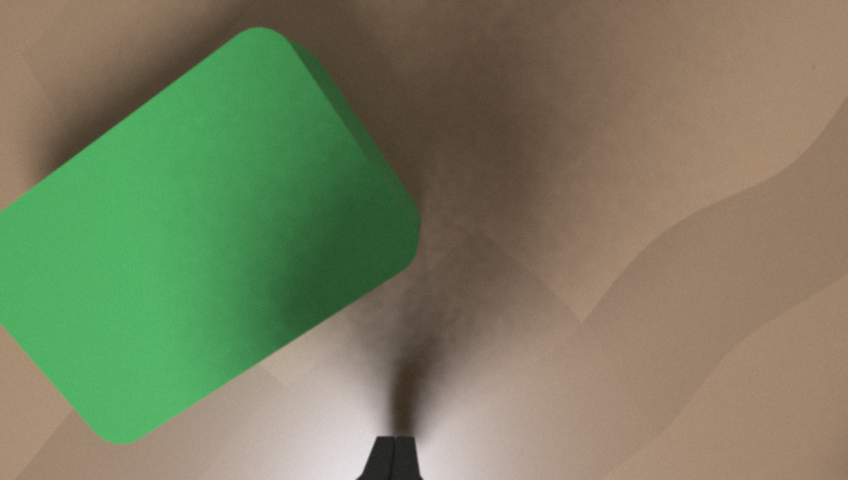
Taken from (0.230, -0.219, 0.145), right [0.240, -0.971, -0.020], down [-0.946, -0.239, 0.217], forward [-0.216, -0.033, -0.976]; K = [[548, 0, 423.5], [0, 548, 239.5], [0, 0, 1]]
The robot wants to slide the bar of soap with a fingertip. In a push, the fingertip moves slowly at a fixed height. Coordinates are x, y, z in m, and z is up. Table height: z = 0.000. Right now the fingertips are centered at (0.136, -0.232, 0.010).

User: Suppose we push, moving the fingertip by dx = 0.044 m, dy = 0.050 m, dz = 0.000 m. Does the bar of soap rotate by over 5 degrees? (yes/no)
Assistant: no

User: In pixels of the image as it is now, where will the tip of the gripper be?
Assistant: (247, 276)

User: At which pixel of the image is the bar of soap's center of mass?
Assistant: (208, 240)

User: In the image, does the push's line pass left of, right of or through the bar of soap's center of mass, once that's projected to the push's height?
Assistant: Through it
